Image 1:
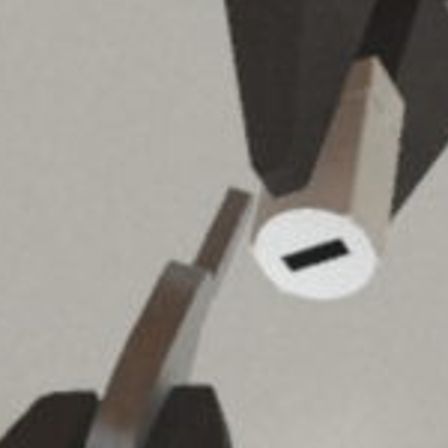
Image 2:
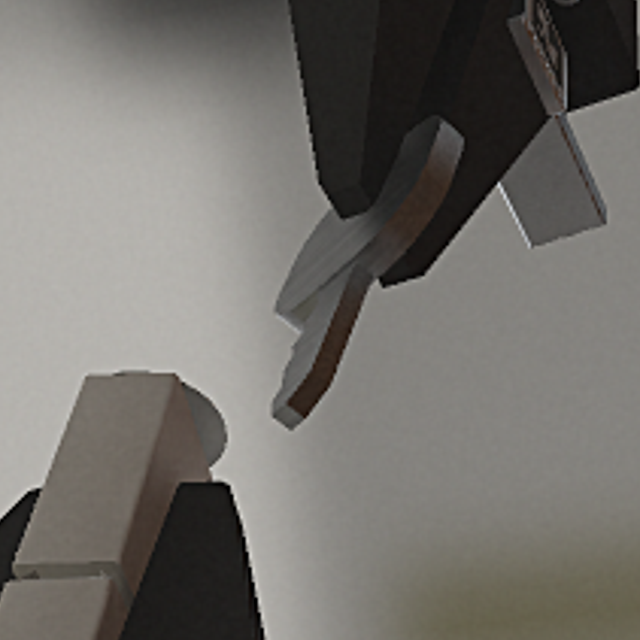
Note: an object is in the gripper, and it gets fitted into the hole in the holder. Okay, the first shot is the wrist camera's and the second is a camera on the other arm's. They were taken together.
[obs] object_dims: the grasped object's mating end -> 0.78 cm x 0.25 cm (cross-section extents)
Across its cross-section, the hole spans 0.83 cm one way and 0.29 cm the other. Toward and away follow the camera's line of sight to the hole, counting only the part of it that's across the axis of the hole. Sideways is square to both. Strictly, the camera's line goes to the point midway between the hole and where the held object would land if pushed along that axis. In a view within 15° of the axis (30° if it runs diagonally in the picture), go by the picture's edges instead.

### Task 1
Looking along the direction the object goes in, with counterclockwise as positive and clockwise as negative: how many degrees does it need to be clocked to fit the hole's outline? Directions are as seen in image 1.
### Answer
-47.8°
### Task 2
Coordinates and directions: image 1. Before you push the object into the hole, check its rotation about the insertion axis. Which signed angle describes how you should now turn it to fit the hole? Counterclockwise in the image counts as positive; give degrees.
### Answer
-47.8°
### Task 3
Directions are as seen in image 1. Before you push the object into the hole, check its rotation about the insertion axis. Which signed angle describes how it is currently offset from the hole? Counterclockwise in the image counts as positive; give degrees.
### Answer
+47.8°
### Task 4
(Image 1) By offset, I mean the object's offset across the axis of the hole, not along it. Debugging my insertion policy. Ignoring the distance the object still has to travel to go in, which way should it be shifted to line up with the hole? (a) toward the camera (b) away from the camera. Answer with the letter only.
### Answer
b
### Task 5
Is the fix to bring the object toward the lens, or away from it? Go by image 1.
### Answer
Away from the lens, 7.9 mm.
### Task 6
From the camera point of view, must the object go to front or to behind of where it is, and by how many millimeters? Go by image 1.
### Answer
To behind, 7.9 mm
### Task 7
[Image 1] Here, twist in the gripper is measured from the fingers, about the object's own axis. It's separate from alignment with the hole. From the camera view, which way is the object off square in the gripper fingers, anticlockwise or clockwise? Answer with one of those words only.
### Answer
clockwise
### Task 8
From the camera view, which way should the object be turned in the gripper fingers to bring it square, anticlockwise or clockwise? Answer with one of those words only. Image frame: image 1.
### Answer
anticlockwise
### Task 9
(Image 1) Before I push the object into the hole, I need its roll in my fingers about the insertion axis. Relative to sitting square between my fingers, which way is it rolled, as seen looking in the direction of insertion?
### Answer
Clockwise
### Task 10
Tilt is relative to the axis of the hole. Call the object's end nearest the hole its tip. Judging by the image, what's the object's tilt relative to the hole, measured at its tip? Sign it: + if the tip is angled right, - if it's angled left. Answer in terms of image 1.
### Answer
6.3°
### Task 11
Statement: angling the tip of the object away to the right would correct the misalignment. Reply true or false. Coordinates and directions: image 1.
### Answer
false
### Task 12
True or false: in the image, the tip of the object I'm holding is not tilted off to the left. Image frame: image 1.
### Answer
True
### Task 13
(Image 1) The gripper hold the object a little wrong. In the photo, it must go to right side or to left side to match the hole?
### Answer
Right side
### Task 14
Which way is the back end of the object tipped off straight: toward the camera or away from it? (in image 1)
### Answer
The back end is tipped toward the camera.
